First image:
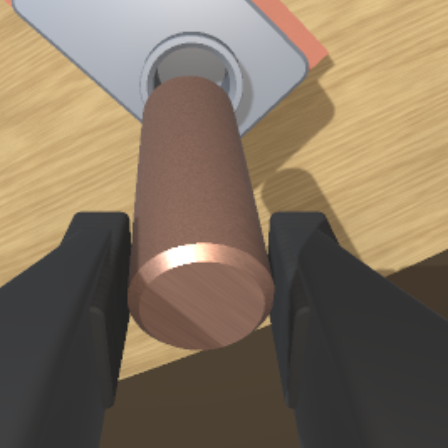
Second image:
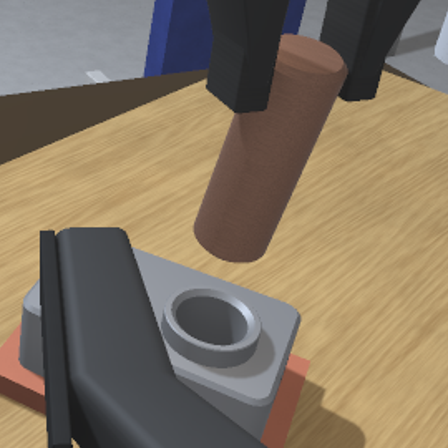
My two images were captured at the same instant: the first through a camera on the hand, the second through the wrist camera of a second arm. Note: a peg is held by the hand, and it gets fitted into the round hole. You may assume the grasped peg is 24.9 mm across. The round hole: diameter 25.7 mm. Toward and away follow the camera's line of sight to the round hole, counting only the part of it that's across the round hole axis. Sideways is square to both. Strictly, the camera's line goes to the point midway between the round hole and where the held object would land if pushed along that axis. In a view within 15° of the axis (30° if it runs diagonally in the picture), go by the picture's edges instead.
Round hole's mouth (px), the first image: (191, 86)
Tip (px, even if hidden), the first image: (188, 115)
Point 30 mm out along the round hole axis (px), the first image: (191, 112)
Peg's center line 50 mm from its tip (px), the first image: (195, 223)
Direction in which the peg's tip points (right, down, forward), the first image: [-0.05, -0.57, 0.82]
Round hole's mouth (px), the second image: (212, 315)
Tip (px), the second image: (228, 240)
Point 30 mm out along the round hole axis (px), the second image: (228, 250)
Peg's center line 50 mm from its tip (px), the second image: (276, 122)
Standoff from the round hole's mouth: 34.0 mm
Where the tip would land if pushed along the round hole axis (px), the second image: (209, 315)
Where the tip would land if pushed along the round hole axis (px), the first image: (188, 84)
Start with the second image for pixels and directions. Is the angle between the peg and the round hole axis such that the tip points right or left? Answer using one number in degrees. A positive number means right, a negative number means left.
-6
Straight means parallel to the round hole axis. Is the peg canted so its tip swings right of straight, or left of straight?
Left
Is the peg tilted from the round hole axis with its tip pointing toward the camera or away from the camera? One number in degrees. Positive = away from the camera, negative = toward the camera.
5
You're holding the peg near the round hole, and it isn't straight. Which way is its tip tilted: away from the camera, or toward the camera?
away
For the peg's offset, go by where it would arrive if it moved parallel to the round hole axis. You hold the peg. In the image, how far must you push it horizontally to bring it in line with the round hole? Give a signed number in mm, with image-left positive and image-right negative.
-1.1 mm
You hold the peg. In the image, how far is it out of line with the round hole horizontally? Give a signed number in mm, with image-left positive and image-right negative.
+1.1 mm
